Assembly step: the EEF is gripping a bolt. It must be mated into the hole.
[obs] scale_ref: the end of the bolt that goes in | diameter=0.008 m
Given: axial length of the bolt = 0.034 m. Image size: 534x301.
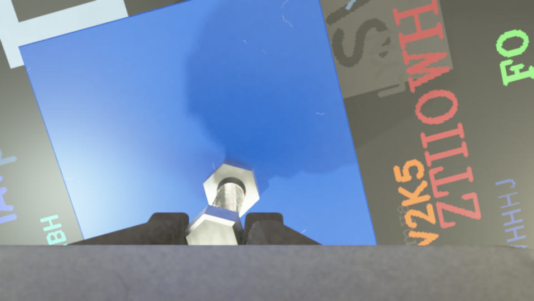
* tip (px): [230, 195]
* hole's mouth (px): [231, 191]
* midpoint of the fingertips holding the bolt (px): [217, 230]
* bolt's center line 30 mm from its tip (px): [215, 236]
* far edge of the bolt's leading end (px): [227, 207]
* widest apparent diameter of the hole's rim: 29 px
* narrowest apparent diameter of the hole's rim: 28 px
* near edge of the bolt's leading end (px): [234, 183]
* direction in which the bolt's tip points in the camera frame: [0.05, -0.25, 0.97]
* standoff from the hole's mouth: 2.1 mm
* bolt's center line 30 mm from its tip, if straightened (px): [222, 229]
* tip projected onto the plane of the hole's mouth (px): [231, 193]

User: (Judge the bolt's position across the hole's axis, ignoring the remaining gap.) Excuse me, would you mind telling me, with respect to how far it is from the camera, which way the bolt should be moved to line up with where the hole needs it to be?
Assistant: Nearer the camera

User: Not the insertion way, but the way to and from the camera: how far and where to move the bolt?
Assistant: 0.7 mm closer to the camera

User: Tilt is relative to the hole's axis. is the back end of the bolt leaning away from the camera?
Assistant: yes

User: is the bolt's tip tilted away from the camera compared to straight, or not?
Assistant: no
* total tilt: 4°
